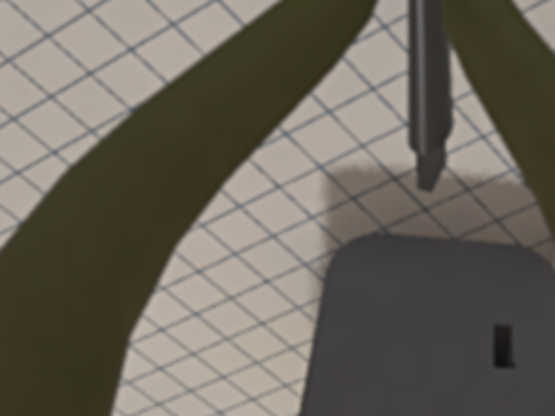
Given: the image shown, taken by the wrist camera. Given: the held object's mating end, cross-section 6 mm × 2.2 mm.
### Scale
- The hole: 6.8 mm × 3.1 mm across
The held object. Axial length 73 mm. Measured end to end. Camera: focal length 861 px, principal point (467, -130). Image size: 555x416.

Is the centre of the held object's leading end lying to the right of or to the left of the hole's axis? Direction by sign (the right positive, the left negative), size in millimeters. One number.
-13.9
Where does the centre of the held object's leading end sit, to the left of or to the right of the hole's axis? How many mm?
13.9 mm left
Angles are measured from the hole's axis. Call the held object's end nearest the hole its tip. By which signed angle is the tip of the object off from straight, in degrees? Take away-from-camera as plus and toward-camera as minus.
-3°
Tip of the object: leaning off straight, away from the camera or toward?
Toward
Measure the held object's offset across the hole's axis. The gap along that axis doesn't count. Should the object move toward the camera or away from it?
toward
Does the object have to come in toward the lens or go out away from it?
in
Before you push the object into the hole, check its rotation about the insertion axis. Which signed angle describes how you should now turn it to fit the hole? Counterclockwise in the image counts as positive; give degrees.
+18°
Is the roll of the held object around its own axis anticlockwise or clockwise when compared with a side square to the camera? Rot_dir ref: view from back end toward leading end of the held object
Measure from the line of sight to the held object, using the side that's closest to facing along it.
clockwise
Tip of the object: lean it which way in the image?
Left
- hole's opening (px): (504, 345)
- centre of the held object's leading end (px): (432, 177)
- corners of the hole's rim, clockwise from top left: (493, 323), (513, 325), (514, 368), (494, 366)
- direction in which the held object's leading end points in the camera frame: [0.00, 0.91, 0.42]
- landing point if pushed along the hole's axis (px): (418, 307)
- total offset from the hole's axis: 14.4 mm
